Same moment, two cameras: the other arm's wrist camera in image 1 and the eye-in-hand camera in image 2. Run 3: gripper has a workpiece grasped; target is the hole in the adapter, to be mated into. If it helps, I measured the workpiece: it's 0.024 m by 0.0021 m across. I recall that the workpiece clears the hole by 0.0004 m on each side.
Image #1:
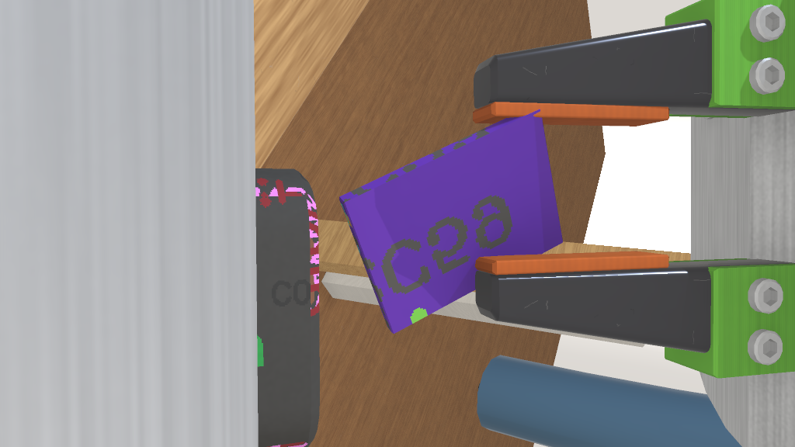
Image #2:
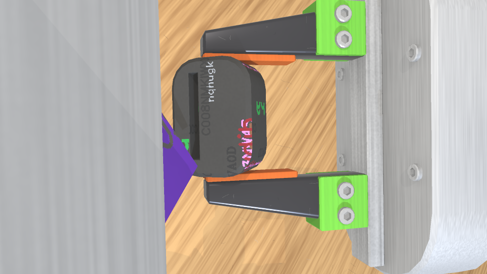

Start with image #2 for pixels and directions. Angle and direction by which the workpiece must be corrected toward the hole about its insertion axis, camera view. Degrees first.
22° clockwise

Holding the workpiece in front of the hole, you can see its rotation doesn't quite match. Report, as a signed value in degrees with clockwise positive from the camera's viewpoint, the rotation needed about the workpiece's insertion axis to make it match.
+22 degrees

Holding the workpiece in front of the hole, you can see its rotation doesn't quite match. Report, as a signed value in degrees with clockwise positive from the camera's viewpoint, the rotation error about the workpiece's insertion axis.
-22 degrees

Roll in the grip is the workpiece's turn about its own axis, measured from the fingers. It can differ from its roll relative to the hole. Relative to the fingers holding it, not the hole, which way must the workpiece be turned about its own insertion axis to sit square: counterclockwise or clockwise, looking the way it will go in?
Clockwise

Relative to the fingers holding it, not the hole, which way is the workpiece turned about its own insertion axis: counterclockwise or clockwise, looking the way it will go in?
Counterclockwise

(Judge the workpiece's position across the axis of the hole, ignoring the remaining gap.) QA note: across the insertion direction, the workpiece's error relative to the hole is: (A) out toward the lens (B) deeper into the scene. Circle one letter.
B

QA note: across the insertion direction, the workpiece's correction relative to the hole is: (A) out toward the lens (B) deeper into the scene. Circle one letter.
A

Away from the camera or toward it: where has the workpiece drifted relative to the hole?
Away from it

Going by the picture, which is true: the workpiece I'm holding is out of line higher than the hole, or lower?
lower

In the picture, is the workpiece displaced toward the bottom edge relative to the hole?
Yes

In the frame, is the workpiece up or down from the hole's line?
It's down from the line in the frame.

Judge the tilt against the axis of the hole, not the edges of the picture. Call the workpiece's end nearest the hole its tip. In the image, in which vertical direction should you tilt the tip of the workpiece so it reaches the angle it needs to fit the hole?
Down

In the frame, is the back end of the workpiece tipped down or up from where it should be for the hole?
down

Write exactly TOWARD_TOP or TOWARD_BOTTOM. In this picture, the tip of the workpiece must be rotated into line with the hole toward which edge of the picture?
TOWARD_BOTTOM

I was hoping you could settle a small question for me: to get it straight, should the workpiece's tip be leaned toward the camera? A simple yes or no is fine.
Yes

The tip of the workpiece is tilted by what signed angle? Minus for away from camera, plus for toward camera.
-6°
